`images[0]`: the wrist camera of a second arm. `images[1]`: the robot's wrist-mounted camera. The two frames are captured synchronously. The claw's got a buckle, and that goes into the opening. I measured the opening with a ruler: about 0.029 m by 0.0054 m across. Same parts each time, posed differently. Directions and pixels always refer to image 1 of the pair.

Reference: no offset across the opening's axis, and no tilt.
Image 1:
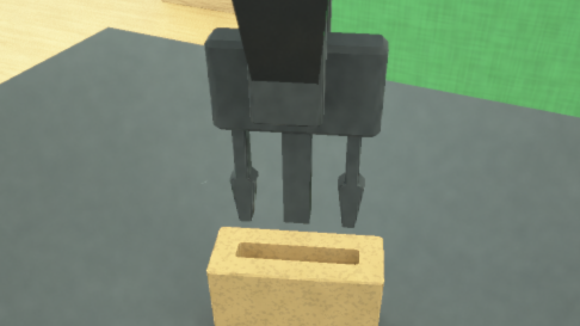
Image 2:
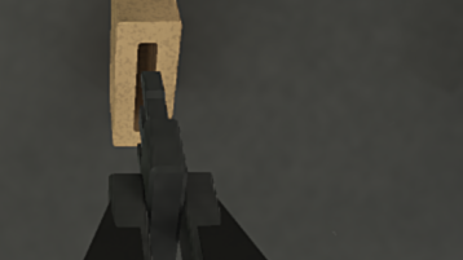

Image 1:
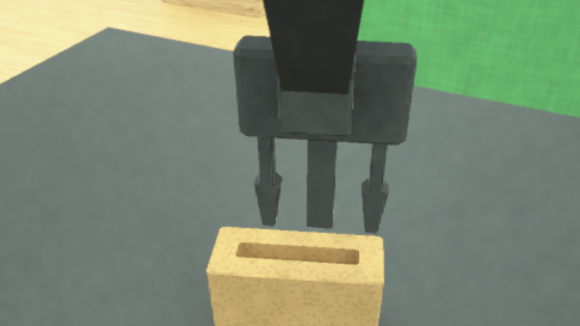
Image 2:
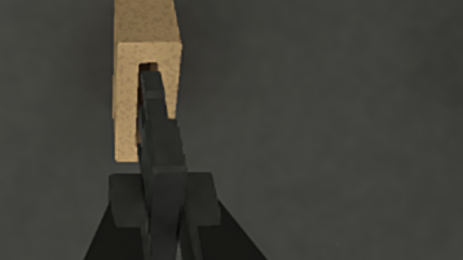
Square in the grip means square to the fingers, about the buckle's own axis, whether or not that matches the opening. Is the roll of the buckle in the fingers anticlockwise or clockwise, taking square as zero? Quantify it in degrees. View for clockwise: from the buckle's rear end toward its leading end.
0°
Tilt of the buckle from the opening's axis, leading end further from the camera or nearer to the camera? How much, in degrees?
Further, 1°
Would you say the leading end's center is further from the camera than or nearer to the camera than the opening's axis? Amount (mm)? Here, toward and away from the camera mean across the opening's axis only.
Nearer, 0.1 mm
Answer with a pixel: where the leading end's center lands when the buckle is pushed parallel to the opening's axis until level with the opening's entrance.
[319, 253]
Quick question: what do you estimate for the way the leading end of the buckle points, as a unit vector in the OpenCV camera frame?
[-0.01, 0.75, 0.66]

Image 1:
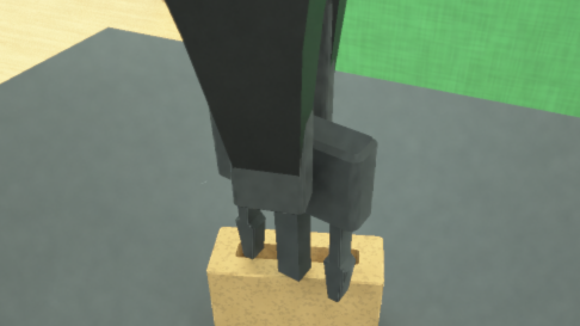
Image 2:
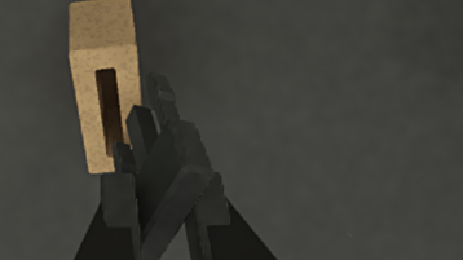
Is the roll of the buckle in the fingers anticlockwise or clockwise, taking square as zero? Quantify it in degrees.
Clockwise, 21°
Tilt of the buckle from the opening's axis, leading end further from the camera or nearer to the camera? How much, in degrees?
Further, 5°
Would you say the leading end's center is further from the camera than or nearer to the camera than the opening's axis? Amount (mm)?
Nearer, 6.9 mm
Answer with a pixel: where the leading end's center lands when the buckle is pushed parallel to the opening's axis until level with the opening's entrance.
[294, 273]
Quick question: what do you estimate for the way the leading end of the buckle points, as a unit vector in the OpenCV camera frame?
[0.00, 0.70, 0.72]

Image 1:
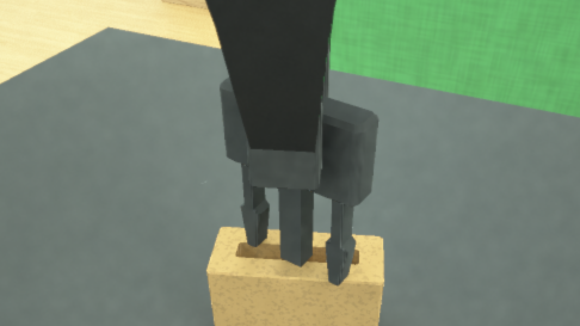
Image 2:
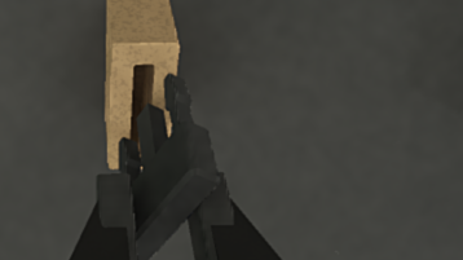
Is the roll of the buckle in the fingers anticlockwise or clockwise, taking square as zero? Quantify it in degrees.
Clockwise, 29°
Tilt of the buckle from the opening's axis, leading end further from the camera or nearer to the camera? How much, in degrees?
0°
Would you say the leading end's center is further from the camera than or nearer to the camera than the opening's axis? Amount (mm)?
Nearer, 2.2 mm
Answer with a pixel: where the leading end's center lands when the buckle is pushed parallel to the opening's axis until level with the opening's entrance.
[296, 259]
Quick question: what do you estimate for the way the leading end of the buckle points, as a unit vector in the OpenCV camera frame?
[-0.01, 0.76, 0.65]
